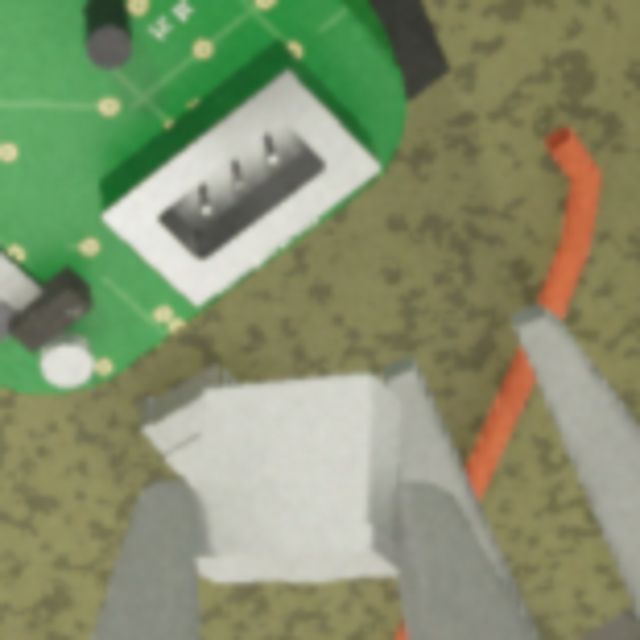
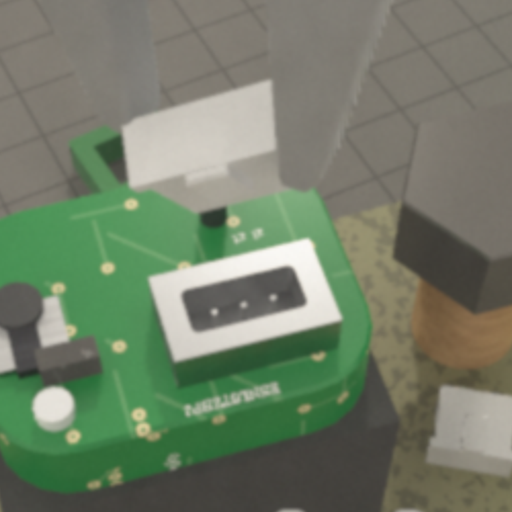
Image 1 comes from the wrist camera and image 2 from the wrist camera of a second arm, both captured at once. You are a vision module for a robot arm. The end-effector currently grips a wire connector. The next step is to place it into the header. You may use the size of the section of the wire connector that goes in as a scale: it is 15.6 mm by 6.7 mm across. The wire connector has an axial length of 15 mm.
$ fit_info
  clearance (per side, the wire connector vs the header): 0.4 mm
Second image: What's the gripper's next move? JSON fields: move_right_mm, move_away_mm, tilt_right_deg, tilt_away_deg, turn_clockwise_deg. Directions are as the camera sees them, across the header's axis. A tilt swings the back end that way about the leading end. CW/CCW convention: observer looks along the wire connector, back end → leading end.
{"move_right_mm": -1.1, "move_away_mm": 3.2, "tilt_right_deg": 21, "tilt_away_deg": 27, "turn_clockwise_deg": -13}
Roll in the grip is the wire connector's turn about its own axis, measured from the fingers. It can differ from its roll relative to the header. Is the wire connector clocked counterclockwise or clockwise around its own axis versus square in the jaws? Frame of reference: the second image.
Counterclockwise
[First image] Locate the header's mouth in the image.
[240, 193]
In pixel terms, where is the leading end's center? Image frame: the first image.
[301, 393]
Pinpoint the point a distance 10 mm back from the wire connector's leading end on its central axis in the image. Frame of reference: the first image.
[293, 506]
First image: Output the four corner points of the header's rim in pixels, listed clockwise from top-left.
[151, 218], [282, 117], [330, 167], [201, 265]
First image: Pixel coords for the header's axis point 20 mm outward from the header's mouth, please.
[263, 309]
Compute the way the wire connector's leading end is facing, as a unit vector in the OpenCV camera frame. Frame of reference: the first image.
[0.11, -0.91, 0.39]
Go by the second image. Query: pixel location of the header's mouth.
[243, 298]
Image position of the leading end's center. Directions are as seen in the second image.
[252, 171]
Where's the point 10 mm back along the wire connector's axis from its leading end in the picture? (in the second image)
[218, 147]
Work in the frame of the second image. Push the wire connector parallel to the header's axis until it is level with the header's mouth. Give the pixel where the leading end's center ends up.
[252, 317]
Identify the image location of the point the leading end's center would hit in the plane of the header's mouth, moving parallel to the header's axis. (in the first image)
[264, 213]
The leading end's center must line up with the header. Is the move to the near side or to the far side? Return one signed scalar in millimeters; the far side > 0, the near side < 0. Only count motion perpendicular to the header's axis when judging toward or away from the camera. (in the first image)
-2.8
